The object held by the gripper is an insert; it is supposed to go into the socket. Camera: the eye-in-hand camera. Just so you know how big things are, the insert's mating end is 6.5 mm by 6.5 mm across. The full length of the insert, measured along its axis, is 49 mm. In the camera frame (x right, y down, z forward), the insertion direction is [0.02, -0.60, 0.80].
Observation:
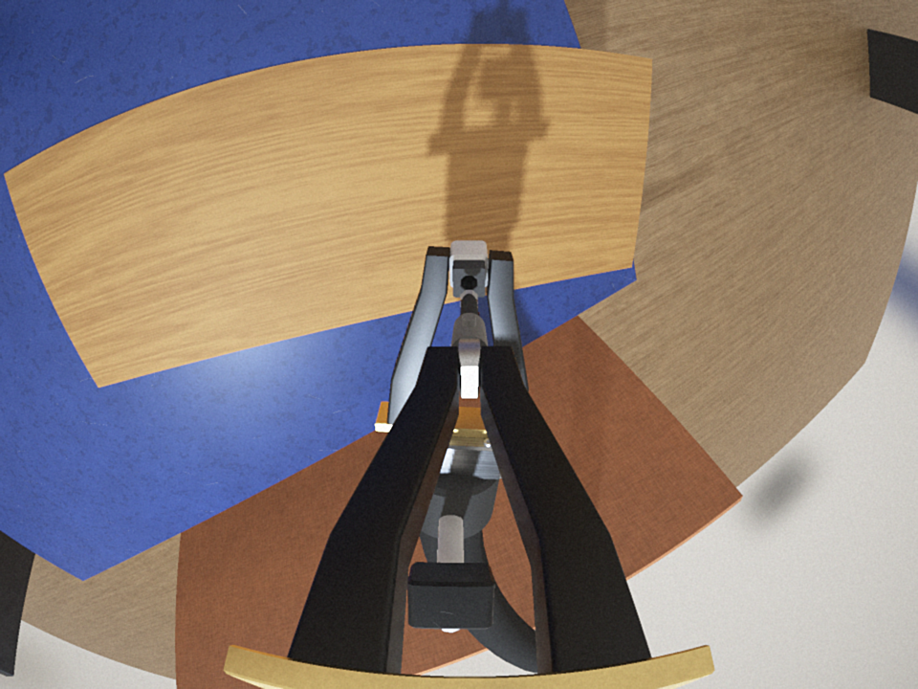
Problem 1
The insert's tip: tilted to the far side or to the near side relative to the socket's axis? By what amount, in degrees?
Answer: 0.0°

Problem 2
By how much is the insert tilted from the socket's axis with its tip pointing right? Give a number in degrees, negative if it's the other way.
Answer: 0.0
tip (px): (469, 296)
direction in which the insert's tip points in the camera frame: [0.02, -0.60, 0.80]
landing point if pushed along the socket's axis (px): (468, 283)
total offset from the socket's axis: 0.0 mm
